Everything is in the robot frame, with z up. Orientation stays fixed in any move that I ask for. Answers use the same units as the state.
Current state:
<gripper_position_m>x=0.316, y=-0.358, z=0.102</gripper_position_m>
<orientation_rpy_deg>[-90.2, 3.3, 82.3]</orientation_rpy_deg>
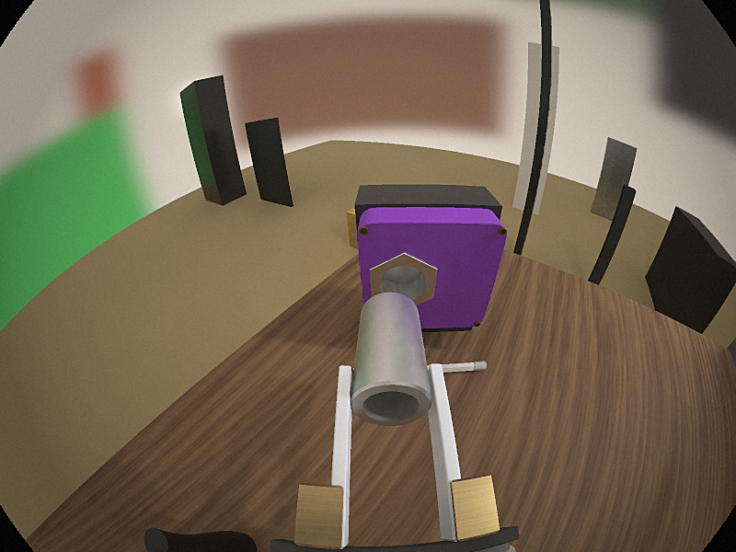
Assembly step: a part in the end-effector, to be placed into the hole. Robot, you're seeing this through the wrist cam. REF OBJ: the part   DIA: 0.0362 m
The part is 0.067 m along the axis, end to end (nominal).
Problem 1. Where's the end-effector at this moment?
x=0.316, y=-0.358, z=0.102
